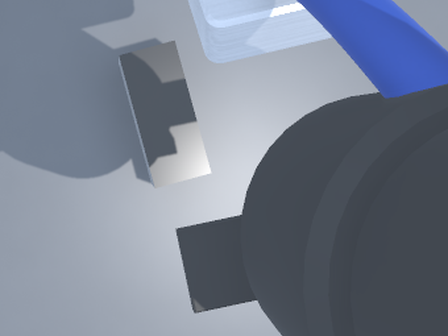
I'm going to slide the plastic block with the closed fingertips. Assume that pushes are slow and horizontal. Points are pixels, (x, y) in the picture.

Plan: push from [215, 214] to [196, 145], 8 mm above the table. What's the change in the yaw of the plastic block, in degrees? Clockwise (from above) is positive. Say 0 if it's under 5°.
-7
